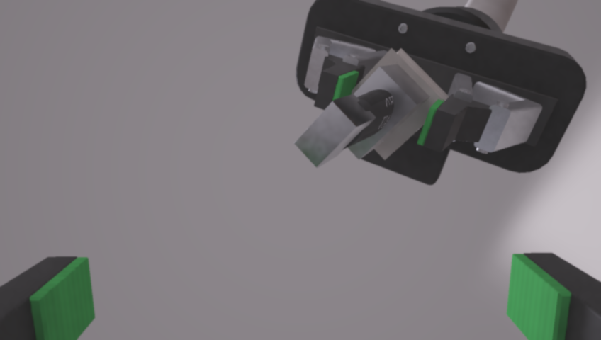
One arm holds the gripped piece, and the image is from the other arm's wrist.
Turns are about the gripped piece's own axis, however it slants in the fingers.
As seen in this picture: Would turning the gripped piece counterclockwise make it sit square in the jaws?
yes
